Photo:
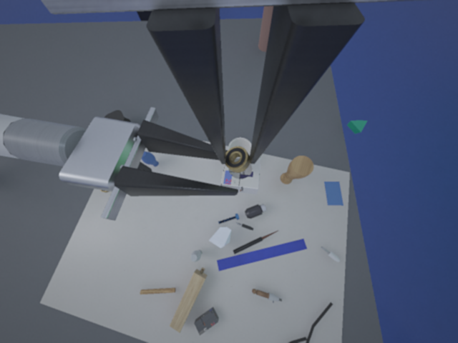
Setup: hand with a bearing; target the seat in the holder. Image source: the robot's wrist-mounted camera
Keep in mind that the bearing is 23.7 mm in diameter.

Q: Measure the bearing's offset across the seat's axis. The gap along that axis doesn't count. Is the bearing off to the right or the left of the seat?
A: It's off to the left.
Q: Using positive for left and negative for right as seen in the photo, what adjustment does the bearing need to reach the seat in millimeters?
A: -2.2 mm
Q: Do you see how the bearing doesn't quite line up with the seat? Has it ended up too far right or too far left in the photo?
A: It's ended up too far left.
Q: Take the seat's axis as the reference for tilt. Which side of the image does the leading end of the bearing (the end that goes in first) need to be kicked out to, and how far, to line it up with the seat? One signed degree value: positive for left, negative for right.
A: 21°
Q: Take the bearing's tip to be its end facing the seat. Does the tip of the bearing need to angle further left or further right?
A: Further left
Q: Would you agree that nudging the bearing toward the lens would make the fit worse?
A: No
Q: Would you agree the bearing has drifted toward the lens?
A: No
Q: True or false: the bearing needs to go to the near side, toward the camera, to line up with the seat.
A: True
